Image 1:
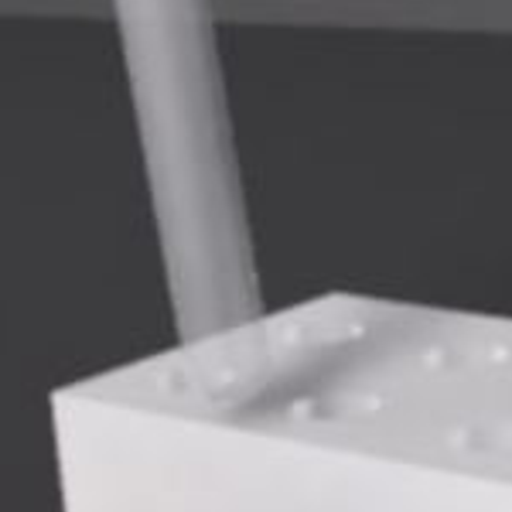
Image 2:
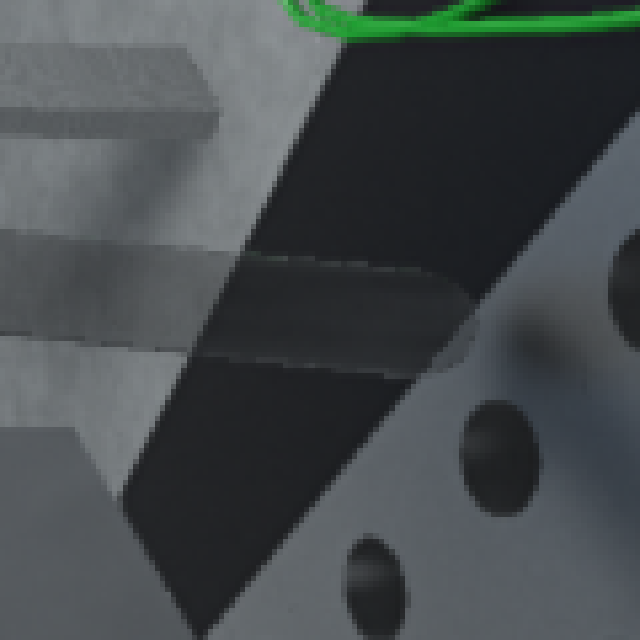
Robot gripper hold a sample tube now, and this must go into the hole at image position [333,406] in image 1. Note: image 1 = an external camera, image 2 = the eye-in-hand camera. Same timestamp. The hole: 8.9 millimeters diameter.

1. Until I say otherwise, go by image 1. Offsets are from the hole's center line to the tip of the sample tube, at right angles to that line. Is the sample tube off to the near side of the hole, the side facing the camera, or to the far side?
near
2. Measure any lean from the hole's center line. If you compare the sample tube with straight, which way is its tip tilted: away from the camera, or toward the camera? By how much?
Away from the camera, 5 degrees
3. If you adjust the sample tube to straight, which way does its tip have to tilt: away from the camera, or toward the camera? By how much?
Toward the camera, 5 degrees
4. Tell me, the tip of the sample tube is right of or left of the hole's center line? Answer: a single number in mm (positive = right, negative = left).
-9.5
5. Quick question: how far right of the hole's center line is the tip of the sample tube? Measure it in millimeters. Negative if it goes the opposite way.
-9.5
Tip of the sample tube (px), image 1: [235, 401]
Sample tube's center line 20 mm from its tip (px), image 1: [199, 204]
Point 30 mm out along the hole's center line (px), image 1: [308, 100]
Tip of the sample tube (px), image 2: [468, 329]
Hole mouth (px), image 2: [498, 458]
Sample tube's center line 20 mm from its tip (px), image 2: [195, 301]
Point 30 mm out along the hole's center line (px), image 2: [97, 452]
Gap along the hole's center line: 1.9 mm
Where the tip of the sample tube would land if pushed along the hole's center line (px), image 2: [493, 329]
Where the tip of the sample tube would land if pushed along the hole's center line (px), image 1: [237, 420]
